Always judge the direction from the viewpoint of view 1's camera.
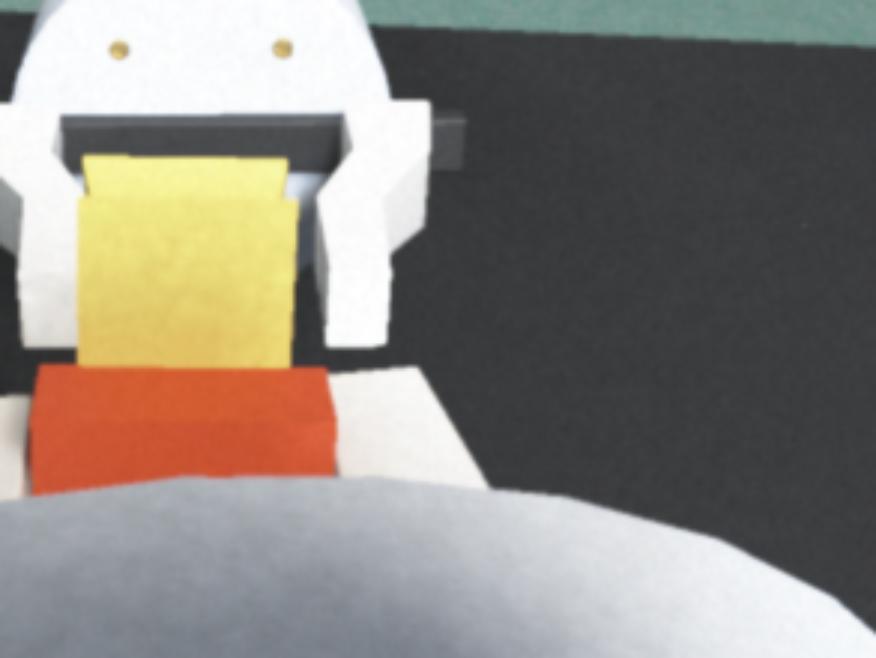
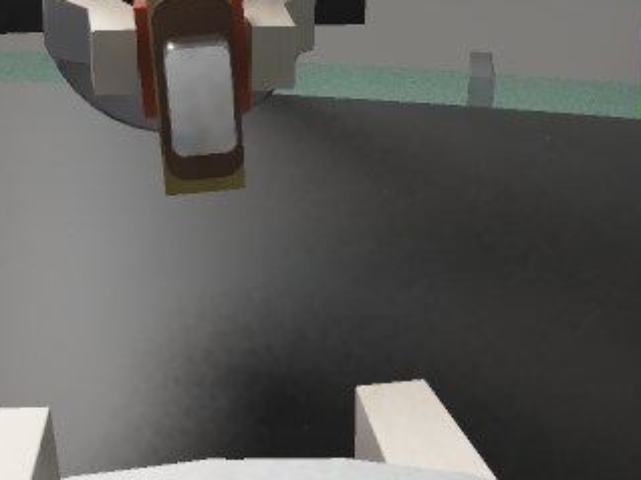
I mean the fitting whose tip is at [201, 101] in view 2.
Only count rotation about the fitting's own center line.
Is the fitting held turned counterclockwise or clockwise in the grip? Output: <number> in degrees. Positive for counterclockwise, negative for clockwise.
-4
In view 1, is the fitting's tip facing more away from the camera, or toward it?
Away
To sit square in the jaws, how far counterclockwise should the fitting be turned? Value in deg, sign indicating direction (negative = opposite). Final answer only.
4
